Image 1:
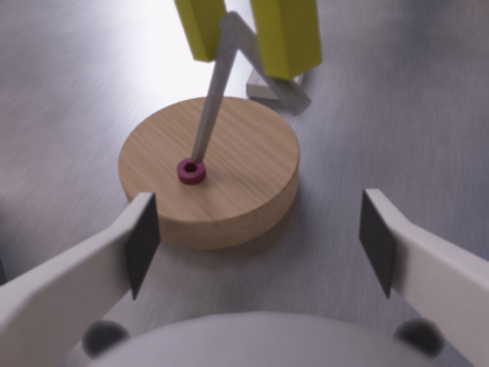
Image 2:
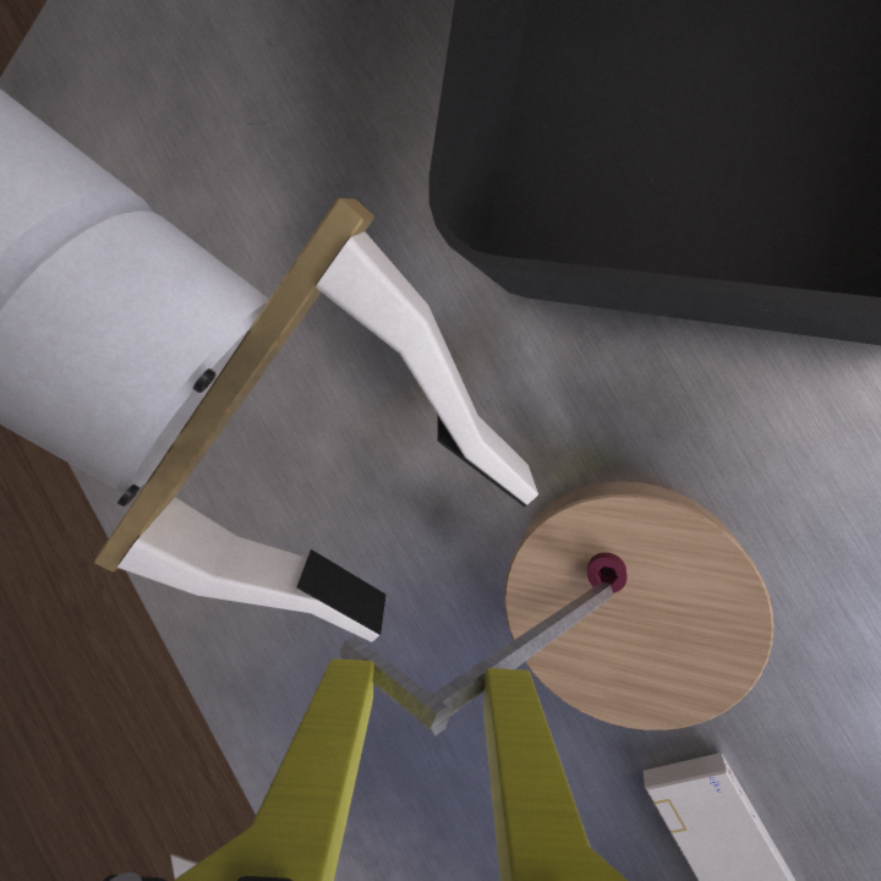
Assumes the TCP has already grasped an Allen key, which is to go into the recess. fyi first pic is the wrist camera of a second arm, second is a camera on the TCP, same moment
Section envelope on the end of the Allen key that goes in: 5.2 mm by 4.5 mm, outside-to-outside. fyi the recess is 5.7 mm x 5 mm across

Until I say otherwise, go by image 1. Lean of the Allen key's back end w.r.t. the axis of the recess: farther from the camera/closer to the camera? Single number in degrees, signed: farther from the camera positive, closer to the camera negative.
-22
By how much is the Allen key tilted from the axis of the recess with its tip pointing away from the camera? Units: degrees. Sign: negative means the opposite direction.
22
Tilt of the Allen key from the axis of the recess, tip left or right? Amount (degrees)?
11° left
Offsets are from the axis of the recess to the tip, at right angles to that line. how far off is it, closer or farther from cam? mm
farther, 1.6 mm
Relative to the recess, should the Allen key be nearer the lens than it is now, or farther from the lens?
Nearer
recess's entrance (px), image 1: [190, 167]
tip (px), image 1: [197, 158]
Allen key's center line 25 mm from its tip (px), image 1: [206, 127]
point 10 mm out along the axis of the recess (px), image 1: [187, 148]
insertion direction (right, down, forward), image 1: [0.04, 0.66, 0.75]
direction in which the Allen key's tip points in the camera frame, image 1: [-0.22, 0.37, 0.90]
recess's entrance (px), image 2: [606, 575]
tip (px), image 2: [605, 590]
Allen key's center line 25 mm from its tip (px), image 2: [562, 620]
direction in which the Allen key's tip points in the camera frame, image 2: [0.69, -0.07, 0.72]
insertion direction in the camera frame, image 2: [0.33, -0.14, 0.93]
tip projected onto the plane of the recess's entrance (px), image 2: [605, 586]
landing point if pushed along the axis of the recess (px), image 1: [198, 163]
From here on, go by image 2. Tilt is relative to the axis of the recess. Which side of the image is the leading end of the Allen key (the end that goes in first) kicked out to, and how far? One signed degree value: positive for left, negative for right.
-24°
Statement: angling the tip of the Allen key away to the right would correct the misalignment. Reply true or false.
false
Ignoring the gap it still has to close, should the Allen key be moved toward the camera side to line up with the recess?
Yes
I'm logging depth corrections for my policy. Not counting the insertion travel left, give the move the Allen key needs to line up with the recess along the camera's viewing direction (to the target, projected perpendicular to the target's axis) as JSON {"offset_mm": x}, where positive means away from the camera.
{"offset_mm": -3.5}
